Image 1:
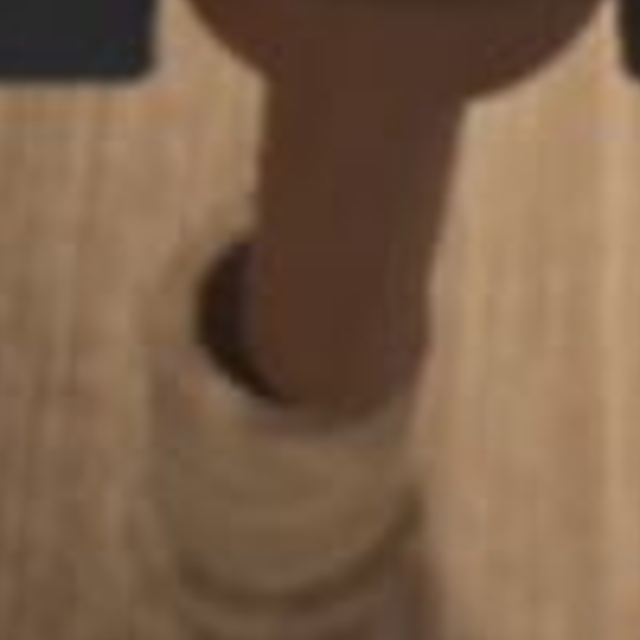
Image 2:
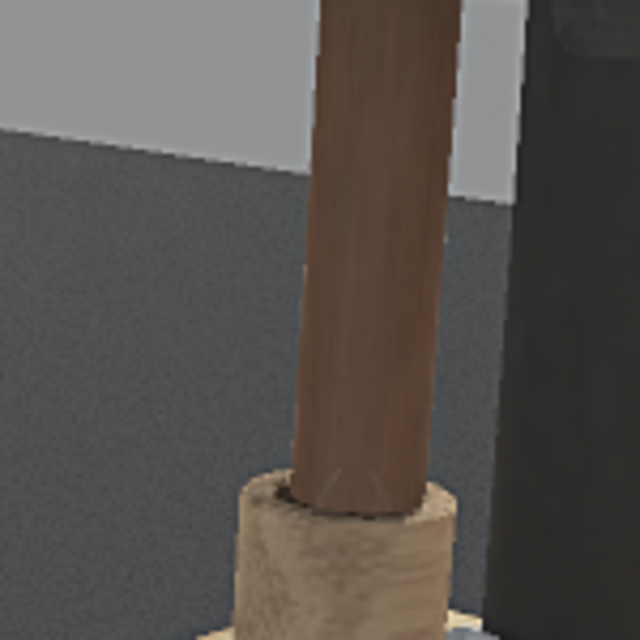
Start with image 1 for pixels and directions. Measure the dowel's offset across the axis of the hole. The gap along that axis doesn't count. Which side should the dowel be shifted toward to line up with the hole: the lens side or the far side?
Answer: the far side
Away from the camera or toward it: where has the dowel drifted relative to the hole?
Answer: Toward it
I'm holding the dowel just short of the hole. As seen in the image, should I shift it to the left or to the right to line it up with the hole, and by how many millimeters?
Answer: To the left, 2.4 mm
